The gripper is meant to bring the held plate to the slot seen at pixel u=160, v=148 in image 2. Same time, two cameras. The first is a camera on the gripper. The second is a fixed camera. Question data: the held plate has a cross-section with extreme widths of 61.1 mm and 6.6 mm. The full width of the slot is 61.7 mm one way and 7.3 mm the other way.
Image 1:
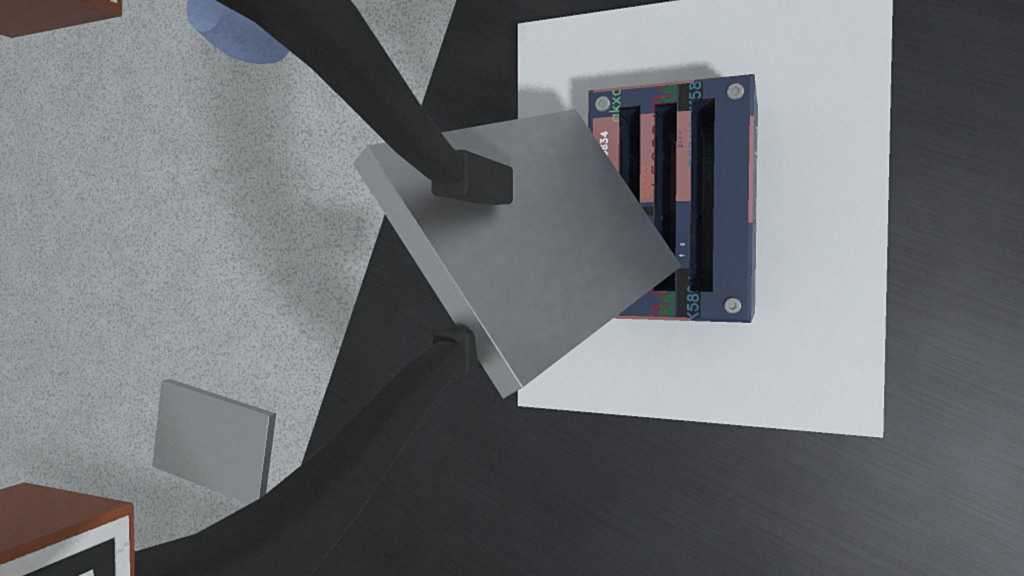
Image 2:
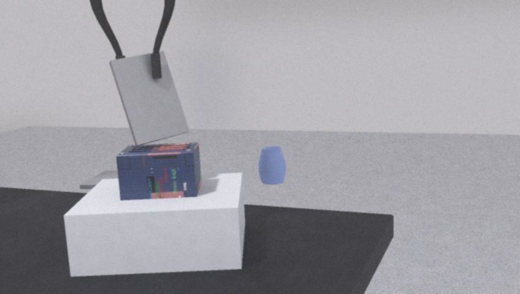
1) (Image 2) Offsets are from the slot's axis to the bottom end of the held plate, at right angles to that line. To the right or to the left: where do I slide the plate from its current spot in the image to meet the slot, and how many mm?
To the left, 3.6 mm
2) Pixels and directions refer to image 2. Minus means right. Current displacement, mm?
-3.6 mm
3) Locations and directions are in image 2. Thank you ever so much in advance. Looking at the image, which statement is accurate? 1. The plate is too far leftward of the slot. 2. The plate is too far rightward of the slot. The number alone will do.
2
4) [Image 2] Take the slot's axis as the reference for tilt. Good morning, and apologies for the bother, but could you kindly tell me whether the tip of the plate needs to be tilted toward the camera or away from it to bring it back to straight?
Away
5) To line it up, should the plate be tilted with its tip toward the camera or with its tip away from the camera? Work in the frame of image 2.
Tilt it 16° with its tip away from the camera.
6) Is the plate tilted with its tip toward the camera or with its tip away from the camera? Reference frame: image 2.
It's tilted 16° with its tip toward the camera.
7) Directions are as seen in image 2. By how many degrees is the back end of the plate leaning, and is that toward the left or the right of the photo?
13°, toward the left.
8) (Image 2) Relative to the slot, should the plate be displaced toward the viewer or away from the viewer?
Toward the viewer
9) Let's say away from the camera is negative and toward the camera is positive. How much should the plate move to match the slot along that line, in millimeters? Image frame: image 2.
+12.5 mm
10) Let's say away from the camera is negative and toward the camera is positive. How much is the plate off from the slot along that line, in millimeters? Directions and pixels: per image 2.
-12.5 mm
